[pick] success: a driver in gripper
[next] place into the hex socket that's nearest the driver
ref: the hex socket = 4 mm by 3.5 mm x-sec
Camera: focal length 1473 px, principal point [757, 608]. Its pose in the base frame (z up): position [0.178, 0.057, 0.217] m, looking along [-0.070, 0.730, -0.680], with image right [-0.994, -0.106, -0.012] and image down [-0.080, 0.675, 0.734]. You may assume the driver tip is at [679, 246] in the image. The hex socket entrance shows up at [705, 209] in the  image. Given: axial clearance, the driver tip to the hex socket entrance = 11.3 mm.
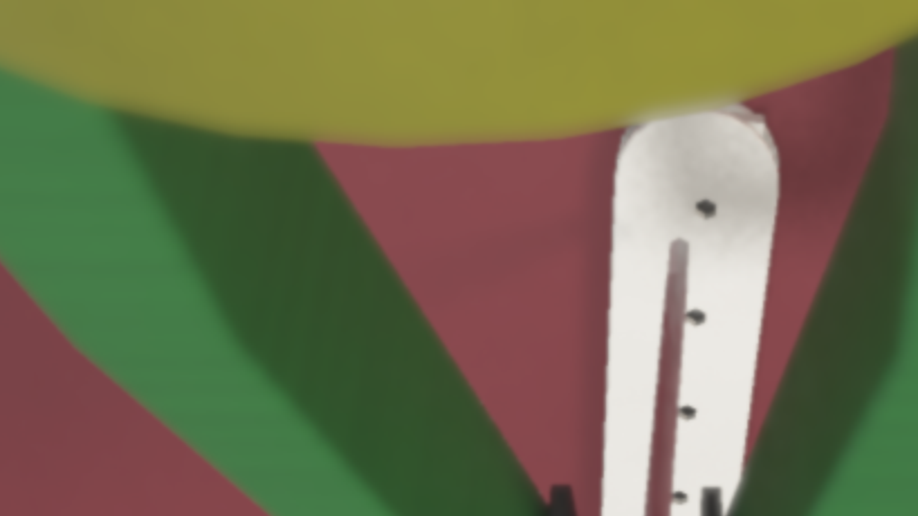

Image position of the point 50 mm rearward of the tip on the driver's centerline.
[662, 451]

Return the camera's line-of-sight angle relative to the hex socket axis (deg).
32°

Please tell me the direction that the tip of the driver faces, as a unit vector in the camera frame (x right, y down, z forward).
[0.01, -0.73, 0.68]

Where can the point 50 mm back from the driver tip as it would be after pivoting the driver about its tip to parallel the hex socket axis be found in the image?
[662, 451]

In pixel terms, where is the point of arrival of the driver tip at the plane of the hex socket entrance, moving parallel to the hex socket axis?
[683, 207]

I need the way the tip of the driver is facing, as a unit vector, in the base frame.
[0.00, 0.00, -1.00]

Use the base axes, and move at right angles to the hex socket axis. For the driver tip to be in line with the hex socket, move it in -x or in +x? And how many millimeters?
-x, 3.8 mm

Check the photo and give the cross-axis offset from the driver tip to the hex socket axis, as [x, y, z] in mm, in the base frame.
[-3.8, -0.1, 0.0]

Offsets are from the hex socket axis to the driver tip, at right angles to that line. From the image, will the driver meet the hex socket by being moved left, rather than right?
No

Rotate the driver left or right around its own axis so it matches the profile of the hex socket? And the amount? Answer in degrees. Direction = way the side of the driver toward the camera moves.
Hard to tell from this view: somewhere between 2° left and 26° right. A closer look or another angle would help.

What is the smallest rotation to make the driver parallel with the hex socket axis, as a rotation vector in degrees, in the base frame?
[0, 0, 0]

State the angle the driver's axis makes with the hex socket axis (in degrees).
0°
